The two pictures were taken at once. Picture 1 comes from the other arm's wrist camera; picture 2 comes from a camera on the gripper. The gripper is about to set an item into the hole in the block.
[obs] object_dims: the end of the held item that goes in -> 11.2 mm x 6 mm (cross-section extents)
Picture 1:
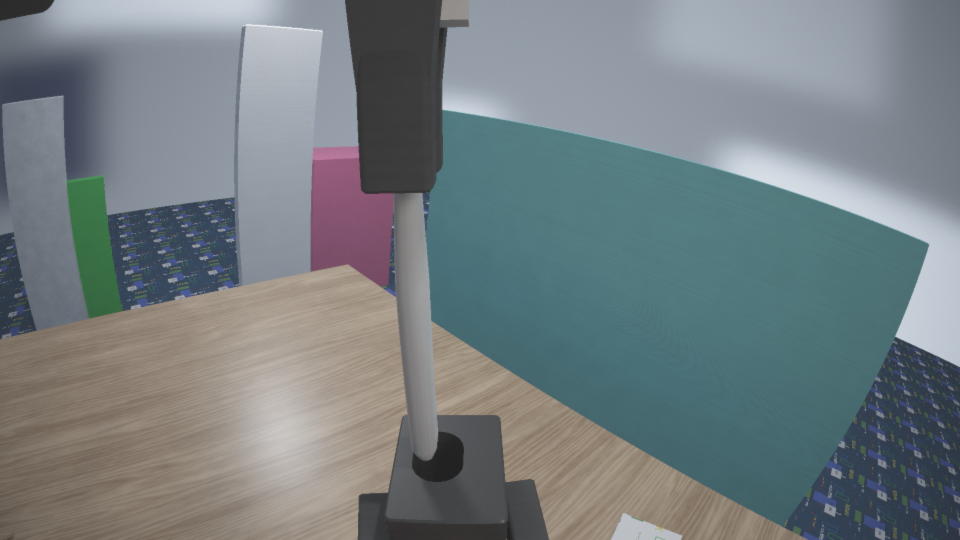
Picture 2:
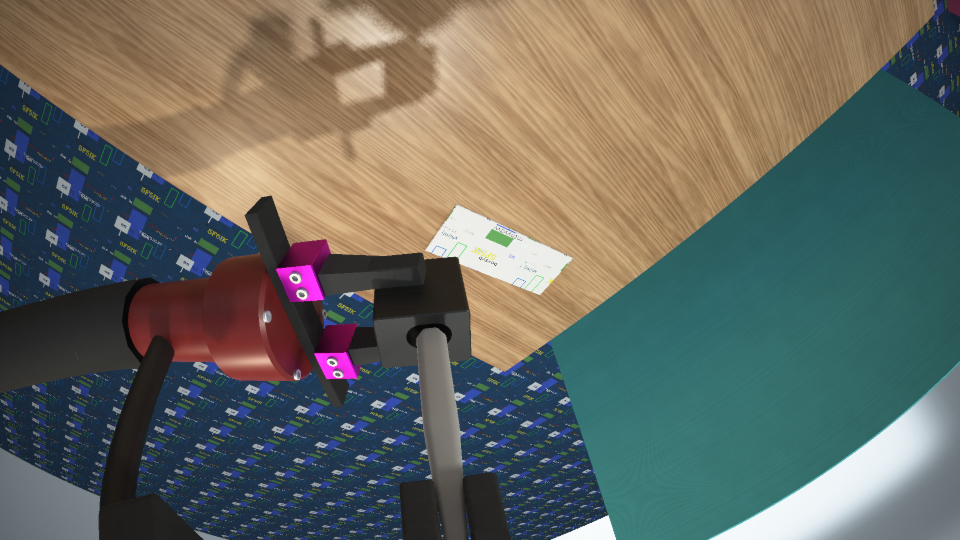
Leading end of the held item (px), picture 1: (426, 451)

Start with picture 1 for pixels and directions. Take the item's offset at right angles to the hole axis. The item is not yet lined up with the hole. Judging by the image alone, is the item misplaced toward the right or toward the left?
Toward the left

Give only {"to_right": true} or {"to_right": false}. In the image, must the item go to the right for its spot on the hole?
{"to_right": true}
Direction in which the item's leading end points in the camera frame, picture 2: [-0.16, -0.55, 0.82]
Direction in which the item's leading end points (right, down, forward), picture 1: [0.00, 0.93, 0.37]
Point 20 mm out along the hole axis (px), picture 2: (433, 374)
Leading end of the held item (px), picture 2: (430, 331)
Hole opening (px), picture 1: (438, 455)

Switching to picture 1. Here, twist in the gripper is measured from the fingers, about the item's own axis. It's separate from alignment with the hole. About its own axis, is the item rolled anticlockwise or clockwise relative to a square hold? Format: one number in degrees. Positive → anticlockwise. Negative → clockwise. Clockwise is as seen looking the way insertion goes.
0
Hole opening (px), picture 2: (429, 336)
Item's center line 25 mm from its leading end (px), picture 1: (418, 369)

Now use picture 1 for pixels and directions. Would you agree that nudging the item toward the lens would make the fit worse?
No

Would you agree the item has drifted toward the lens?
No
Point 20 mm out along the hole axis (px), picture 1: (433, 392)
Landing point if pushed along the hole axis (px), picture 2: (430, 330)
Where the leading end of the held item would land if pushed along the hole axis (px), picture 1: (426, 453)
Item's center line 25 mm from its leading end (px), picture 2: (435, 380)
